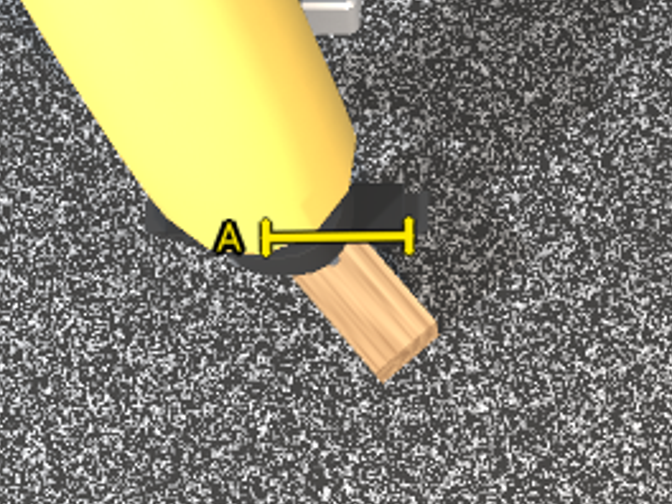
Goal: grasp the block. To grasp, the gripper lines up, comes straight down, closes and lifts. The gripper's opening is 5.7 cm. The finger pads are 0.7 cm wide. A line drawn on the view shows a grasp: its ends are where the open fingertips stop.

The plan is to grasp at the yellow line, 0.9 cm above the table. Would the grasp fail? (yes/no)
yes
